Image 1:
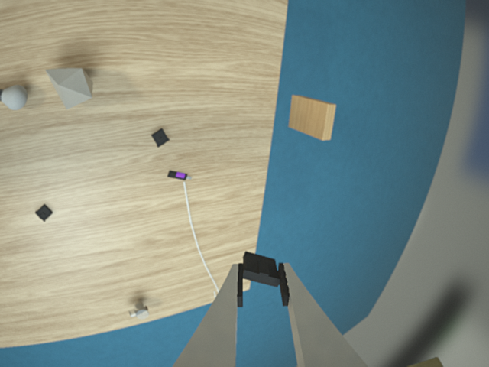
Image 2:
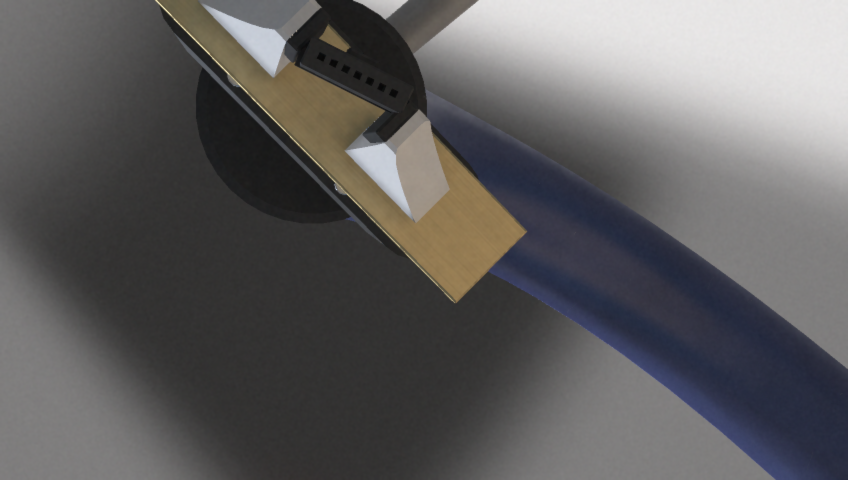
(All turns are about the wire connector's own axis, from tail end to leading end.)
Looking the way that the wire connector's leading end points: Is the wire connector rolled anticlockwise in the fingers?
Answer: No

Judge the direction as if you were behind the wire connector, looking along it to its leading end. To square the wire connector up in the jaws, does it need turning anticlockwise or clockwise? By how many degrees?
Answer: Anticlockwise, 20 degrees

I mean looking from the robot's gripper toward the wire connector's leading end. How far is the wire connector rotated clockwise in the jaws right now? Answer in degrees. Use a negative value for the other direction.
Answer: 20
